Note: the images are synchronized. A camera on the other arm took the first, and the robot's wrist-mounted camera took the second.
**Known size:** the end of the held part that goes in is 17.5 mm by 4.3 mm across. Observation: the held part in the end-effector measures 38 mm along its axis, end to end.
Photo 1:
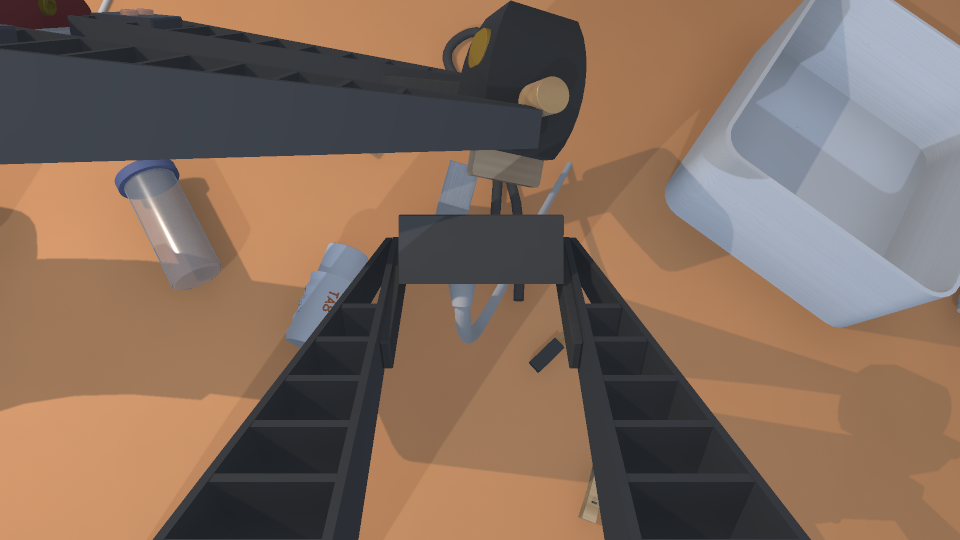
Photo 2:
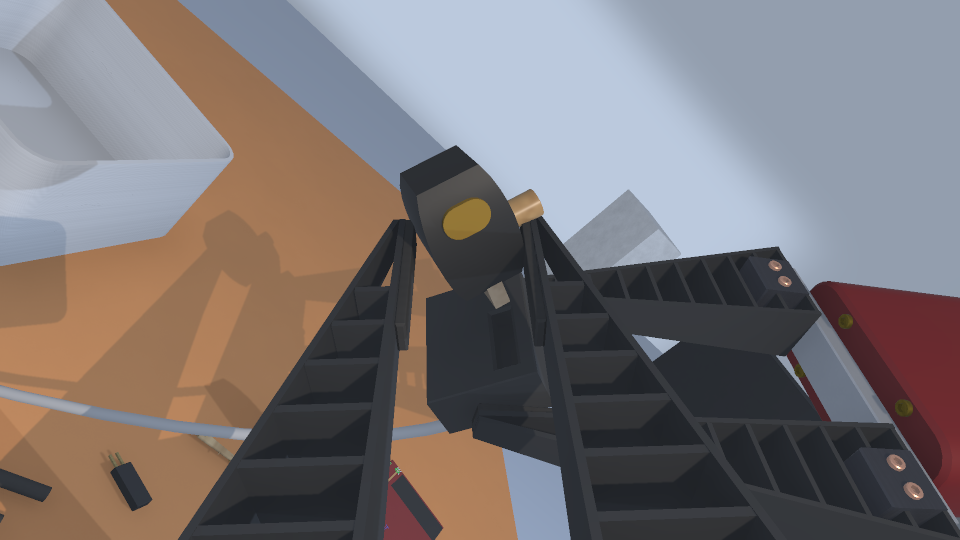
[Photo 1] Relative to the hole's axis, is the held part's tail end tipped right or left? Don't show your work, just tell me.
right

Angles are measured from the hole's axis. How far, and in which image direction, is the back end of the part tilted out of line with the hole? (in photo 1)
10° to the right

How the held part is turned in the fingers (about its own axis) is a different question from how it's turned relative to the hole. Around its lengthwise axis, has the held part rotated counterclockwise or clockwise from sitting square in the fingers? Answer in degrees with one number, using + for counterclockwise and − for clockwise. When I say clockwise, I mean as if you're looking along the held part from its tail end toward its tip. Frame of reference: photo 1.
+19

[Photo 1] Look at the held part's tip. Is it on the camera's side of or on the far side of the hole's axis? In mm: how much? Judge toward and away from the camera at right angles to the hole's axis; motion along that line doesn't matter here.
camera's side, 0.5 mm

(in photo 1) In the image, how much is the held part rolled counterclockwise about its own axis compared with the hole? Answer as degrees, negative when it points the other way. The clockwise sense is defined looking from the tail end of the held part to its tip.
+20

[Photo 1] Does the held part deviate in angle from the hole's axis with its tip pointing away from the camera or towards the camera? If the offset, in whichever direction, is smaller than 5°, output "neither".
neither
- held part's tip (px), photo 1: (502, 181)
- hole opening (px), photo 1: (461, 215)
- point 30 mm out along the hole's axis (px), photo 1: (461, 88)
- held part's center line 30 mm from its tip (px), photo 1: (524, 55)
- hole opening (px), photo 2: (503, 336)
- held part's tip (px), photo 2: (491, 290)
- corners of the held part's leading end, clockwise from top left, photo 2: (475, 280), (488, 273), (509, 301), (496, 309)
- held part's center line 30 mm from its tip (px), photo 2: (450, 197)
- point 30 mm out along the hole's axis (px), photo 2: (462, 260)
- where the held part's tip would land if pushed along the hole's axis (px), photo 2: (501, 309)
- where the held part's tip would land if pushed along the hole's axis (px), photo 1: (502, 214)

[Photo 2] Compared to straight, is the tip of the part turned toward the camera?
Yes

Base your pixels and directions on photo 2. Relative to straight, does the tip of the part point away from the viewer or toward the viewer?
toward
